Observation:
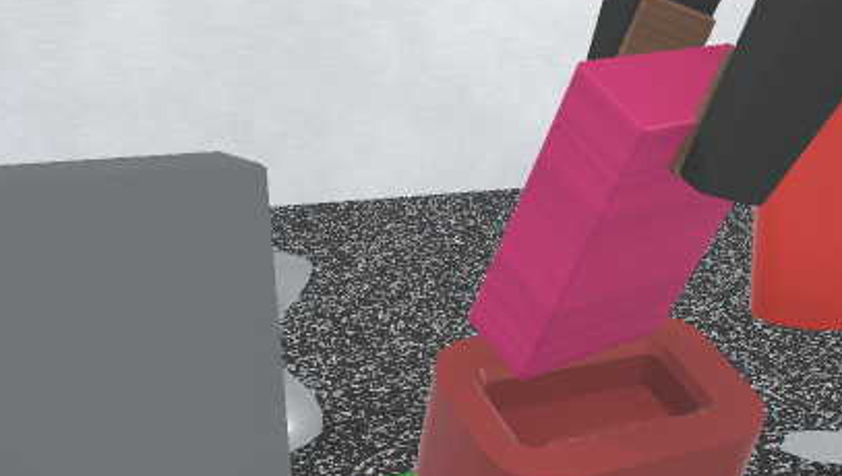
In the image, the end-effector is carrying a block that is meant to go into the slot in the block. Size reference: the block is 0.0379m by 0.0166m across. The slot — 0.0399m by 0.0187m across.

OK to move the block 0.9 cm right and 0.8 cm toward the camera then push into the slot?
No. Swing the block's tail end 10° left and 5° away from the camera, pivoting on its leading end. Turn it 13° clockwise, as seen from its tail end. Then make that move, and push it straight in.
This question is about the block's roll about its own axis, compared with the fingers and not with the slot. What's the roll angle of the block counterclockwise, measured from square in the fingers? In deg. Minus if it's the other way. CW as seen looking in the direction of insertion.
+14
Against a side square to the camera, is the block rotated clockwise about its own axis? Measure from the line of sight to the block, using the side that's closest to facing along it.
yes
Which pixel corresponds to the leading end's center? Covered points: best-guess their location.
(566, 325)
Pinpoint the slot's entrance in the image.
(595, 389)
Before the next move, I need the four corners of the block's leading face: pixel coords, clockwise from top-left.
(467, 319), (608, 277), (657, 330), (519, 380)
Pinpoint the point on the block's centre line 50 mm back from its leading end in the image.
(674, 114)
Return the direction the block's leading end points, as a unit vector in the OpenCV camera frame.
[-0.40, 0.65, 0.64]
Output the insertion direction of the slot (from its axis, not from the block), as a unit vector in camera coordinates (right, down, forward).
[-0.25, 0.76, 0.60]
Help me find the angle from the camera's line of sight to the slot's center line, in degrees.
53°
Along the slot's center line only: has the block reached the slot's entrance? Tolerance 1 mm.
no
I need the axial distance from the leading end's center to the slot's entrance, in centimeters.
0.7 cm
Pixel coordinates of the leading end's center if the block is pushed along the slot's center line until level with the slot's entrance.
(559, 354)
